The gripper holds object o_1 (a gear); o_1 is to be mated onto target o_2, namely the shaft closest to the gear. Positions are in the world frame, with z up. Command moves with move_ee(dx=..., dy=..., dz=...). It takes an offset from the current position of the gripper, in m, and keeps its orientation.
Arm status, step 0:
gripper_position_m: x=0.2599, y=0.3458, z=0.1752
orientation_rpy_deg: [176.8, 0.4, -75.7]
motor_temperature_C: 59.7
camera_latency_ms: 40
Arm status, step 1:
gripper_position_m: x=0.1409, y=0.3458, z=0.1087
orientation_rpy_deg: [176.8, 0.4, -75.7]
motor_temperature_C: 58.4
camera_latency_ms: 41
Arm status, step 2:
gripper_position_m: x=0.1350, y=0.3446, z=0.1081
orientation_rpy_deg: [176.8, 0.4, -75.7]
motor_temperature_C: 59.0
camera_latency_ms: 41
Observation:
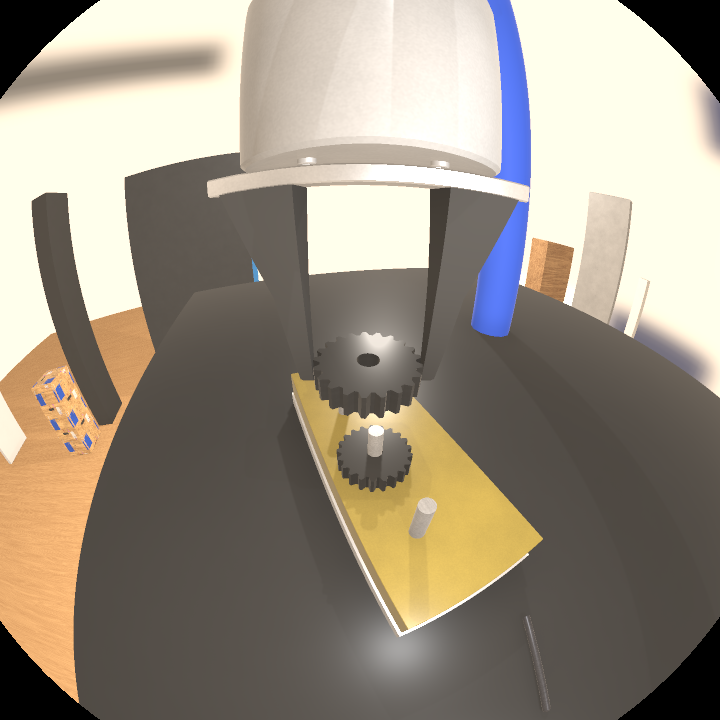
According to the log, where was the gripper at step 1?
x=0.1409, y=0.3458, z=0.1087

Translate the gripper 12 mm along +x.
move_ee(dx=0.0120, dy=0.0000, dz=0.0000)
